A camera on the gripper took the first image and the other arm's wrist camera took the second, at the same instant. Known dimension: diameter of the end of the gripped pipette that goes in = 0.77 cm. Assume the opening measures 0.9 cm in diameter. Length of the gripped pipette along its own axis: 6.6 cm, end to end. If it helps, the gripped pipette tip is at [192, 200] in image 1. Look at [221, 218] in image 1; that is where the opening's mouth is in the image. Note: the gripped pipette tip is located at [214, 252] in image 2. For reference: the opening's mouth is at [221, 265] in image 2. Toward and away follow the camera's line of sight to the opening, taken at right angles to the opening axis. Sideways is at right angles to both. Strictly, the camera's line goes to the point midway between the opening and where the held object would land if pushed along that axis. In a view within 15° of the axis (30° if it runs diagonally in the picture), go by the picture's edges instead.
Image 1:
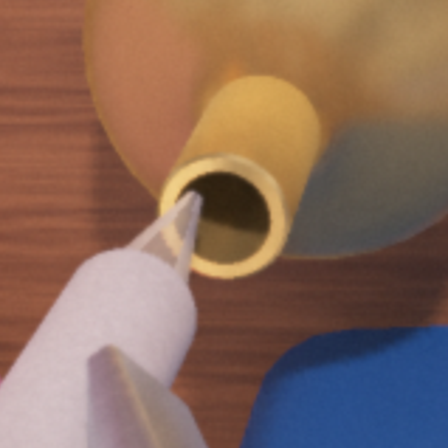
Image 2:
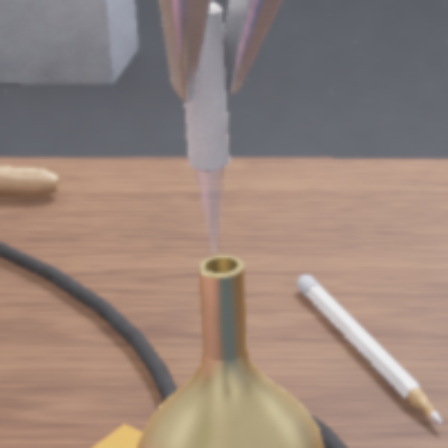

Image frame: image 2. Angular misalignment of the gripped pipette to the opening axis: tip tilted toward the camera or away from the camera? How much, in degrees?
0 degrees
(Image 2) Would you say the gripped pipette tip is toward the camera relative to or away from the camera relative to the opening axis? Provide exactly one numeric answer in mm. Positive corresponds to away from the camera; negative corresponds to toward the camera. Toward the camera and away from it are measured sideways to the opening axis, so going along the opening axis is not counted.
2.8
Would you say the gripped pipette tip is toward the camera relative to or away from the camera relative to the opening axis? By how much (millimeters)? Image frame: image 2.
away, 2.8 mm
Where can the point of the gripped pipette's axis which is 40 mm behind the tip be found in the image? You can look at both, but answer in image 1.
[84, 394]
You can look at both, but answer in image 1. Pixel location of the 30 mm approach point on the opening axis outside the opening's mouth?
[158, 357]
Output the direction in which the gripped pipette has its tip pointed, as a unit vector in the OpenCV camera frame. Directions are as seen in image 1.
[0.26, -0.21, 0.94]
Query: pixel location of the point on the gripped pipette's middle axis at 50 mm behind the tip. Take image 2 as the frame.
[203, 70]
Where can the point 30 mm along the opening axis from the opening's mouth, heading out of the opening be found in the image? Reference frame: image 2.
[216, 159]
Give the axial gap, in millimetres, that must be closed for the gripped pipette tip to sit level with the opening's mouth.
2.5 mm
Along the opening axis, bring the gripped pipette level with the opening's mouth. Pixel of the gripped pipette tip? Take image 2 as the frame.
[214, 260]
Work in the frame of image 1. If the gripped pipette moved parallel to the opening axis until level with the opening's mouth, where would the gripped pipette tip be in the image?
[197, 190]
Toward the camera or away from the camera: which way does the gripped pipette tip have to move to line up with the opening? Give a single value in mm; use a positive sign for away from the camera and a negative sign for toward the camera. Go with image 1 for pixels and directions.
1.3
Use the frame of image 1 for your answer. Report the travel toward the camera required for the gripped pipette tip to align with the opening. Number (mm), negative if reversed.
-1.3
